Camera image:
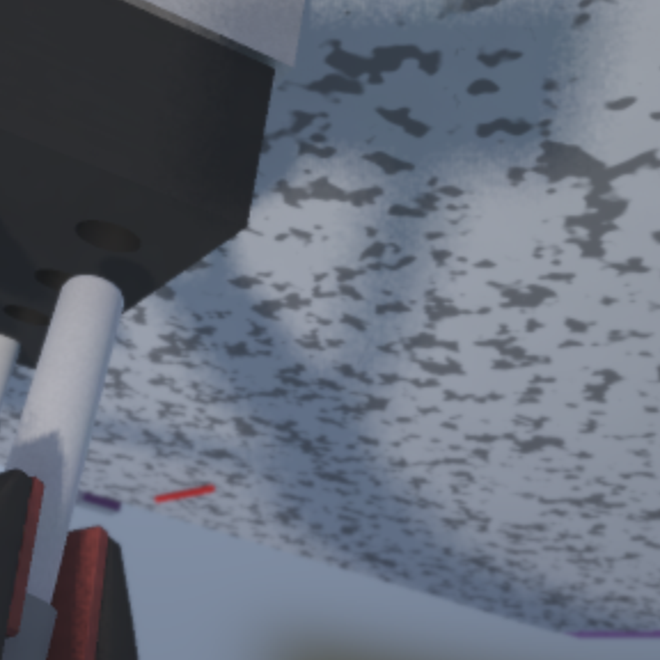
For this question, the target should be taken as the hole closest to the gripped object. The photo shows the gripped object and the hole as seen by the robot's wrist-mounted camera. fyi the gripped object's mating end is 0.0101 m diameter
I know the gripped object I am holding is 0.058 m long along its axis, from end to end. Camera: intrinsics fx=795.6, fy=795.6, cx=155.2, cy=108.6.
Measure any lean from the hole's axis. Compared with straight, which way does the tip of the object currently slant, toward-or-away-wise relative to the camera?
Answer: Away from the camera
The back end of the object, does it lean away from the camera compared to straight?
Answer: No
